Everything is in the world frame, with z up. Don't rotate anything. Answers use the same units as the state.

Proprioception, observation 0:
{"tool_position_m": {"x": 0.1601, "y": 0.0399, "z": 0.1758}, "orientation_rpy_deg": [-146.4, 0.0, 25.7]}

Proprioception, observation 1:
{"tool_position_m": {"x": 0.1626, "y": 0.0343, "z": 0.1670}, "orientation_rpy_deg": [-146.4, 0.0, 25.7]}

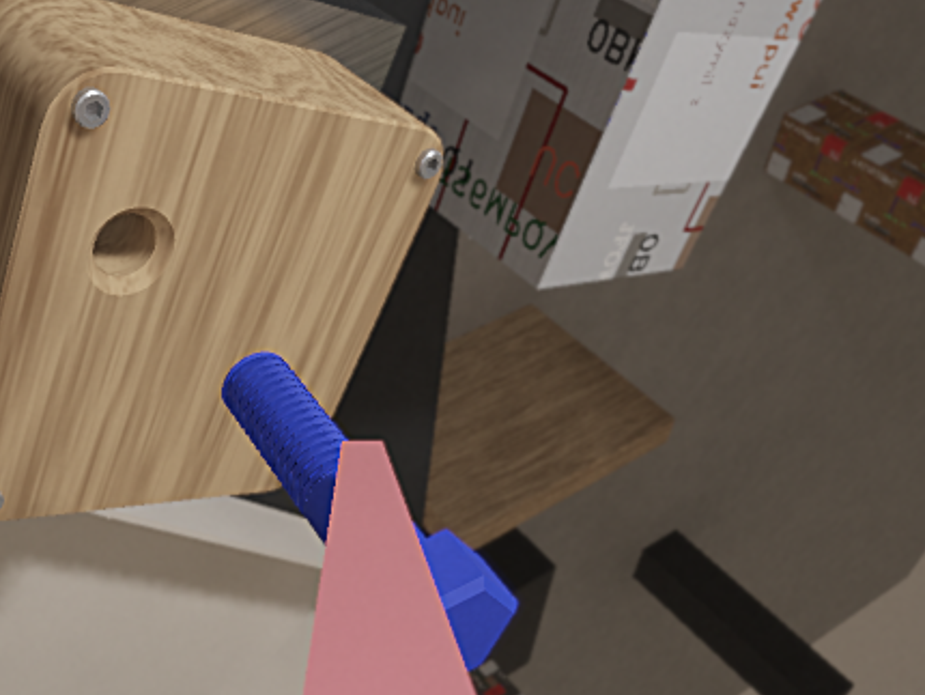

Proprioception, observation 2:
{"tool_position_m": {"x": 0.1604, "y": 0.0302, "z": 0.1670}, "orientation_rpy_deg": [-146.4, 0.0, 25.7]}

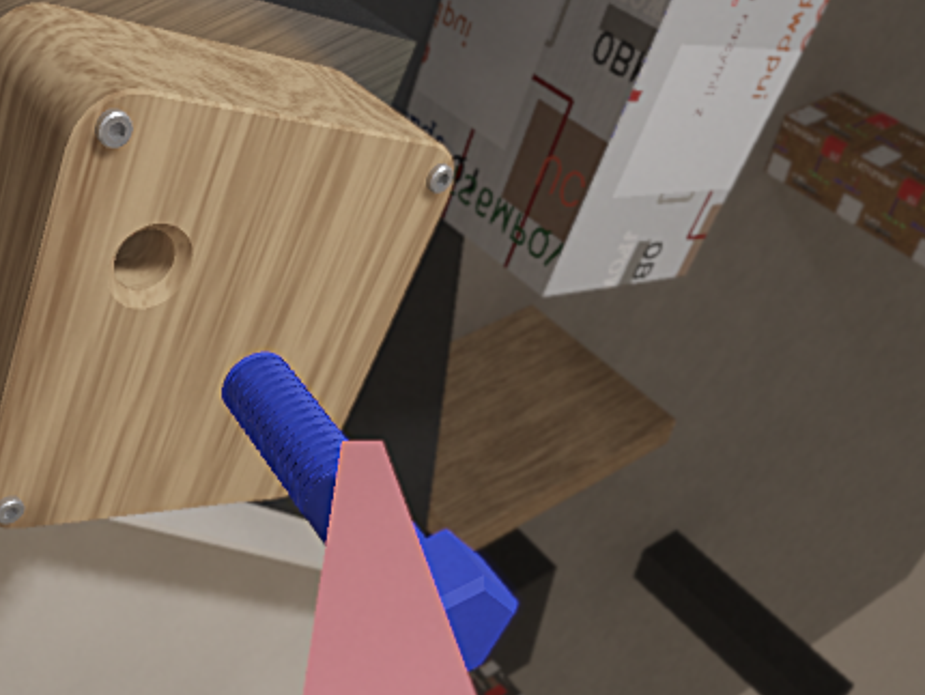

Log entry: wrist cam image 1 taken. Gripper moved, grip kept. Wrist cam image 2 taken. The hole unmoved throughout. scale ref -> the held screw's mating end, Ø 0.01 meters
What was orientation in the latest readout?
[-146.4, 0.0, 25.7]

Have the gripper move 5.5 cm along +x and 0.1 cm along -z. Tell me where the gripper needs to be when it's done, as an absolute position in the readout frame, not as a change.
{"x": 0.2154, "y": 0.0302, "z": 0.1660}

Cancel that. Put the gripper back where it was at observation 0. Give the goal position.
{"x": 0.1601, "y": 0.0399, "z": 0.1758}
